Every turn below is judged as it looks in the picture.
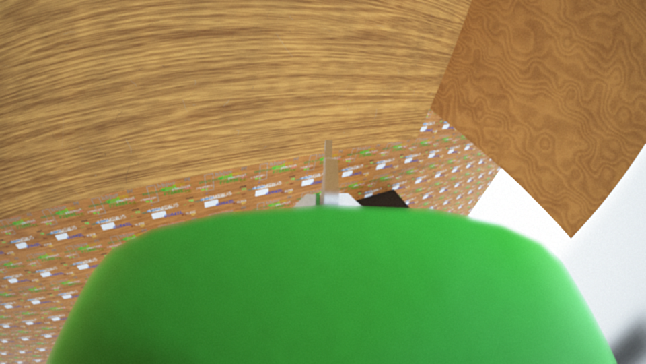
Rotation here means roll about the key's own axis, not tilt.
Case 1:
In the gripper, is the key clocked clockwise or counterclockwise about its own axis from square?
Clockwise
